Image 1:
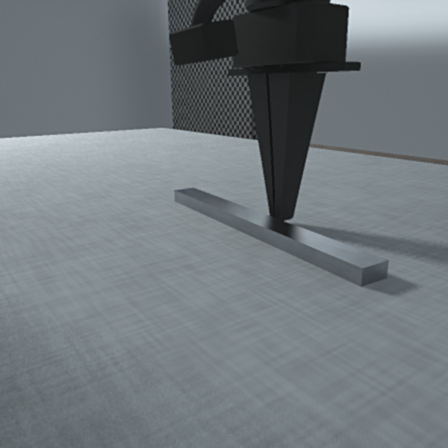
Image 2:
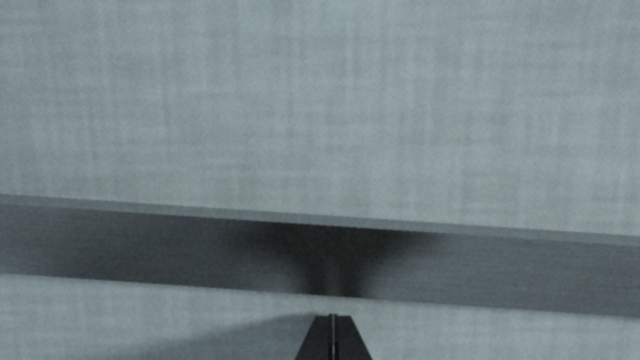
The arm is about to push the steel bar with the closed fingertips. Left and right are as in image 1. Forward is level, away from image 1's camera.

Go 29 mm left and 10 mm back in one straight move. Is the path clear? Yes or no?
No
